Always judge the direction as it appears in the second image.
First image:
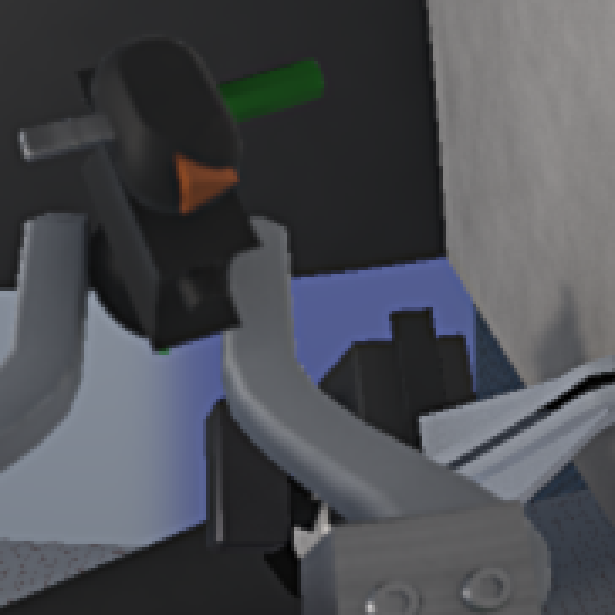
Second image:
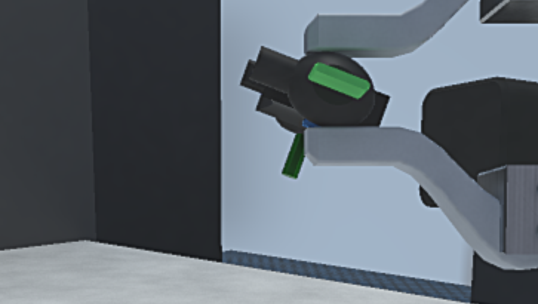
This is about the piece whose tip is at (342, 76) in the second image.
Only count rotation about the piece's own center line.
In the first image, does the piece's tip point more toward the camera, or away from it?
Away

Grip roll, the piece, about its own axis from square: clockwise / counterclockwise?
Clockwise

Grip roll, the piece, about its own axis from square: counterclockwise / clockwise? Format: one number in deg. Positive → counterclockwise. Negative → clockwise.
-21
